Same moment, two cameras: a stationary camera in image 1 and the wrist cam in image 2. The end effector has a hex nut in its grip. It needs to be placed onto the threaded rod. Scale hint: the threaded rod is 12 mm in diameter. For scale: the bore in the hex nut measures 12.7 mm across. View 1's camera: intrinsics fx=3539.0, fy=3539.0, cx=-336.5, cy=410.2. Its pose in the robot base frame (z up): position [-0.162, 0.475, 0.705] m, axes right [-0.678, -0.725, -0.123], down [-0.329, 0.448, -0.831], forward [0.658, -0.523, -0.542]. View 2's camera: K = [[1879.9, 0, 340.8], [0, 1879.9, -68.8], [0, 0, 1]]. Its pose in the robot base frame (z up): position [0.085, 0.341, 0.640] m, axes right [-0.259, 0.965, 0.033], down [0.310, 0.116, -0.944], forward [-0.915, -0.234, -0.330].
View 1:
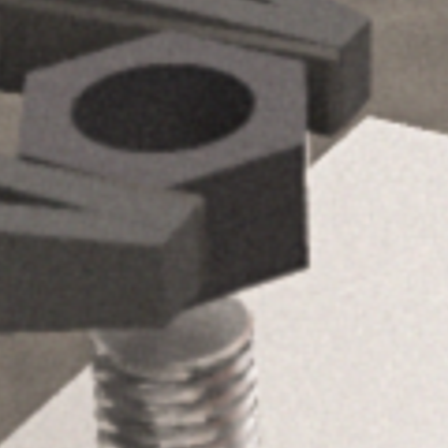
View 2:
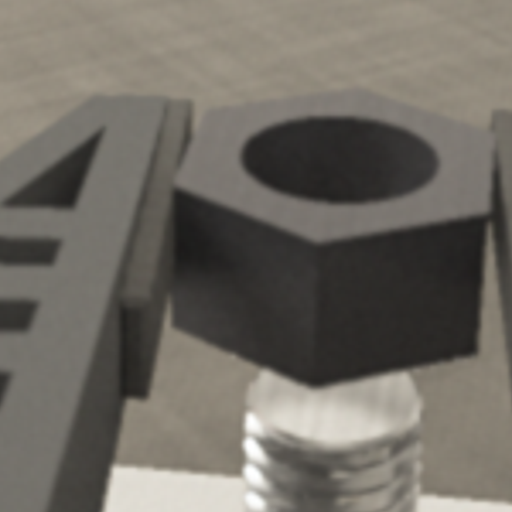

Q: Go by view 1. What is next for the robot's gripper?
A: It's lined up and straight, so guide it straight on.
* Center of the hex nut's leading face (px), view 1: (169, 235)
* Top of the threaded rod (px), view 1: (171, 321)
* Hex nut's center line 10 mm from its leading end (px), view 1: (162, 109)
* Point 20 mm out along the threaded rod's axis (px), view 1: (157, 72)
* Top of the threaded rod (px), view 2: (335, 393)
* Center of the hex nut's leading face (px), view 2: (333, 300)
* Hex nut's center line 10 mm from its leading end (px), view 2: (339, 160)
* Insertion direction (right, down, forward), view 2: [-0.03, 0.94, 0.33]
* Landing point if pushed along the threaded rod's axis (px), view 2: (330, 392)
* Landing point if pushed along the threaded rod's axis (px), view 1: (173, 319)
